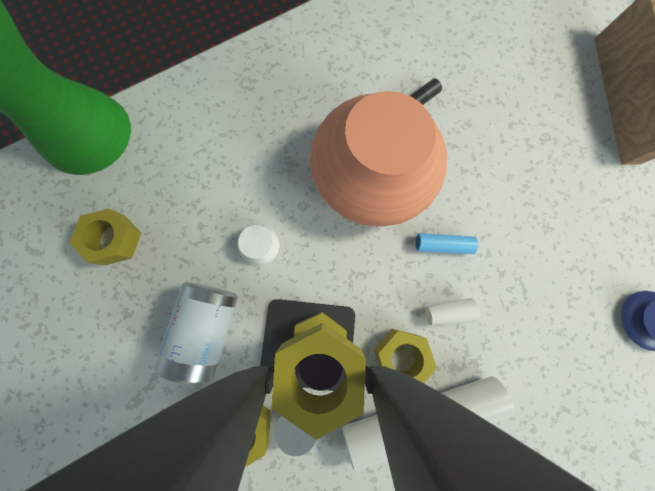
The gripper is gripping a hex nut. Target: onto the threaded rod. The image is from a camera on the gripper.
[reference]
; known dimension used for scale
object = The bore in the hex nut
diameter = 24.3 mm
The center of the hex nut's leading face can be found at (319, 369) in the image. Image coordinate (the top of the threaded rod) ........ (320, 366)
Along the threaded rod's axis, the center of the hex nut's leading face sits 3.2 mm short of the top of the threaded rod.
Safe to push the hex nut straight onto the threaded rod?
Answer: Not yet. Tilt the hex nut's tail end 3° up in the image, pivoting on its leading end. Shift the hex nut 0.6 mm right and 0.6 mm up in the image. Then push it straight on.
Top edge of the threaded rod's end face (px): (320, 343)
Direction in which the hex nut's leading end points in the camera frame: [0.00, 0.12, 0.99]
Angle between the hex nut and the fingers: 7°
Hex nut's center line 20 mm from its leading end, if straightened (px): (320, 380)
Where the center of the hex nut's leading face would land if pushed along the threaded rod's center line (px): (319, 367)
